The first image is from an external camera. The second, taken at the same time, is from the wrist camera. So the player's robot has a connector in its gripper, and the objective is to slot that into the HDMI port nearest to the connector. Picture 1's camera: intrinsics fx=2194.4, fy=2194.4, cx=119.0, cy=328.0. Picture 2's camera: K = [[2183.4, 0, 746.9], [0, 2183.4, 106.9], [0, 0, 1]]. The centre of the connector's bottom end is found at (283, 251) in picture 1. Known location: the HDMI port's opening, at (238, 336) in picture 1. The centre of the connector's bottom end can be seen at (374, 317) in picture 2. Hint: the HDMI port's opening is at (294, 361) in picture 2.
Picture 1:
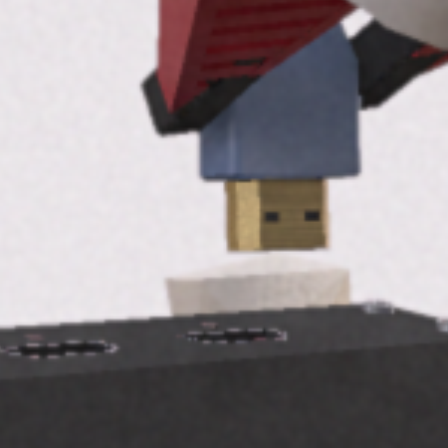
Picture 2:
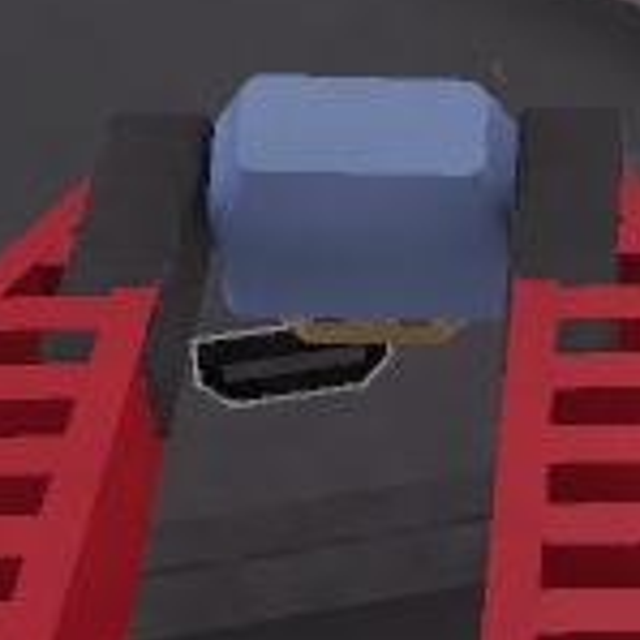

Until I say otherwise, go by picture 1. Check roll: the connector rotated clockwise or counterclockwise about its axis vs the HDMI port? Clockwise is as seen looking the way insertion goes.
Clockwise
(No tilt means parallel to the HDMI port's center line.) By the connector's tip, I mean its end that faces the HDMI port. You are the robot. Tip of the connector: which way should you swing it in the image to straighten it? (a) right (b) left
b
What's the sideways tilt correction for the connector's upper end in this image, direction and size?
Right, 7°
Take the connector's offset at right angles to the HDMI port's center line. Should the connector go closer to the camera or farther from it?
Closer
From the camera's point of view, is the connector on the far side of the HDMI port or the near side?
The far side
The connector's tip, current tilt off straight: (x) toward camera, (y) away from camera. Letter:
x
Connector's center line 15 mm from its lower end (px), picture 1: (279, 131)
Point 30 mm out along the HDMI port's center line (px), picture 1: (261, 96)
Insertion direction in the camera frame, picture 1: [-0.08, 0.98, 0.18]
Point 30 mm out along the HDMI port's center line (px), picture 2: (276, 263)
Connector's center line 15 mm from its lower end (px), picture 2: (369, 228)
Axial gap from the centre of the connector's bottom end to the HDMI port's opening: 11 mm
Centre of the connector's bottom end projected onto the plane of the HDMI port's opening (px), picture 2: (375, 348)
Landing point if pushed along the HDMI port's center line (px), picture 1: (274, 333)
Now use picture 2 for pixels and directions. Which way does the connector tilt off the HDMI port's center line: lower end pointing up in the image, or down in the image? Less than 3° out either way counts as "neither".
Down
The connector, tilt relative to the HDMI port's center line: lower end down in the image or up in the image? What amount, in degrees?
11° down
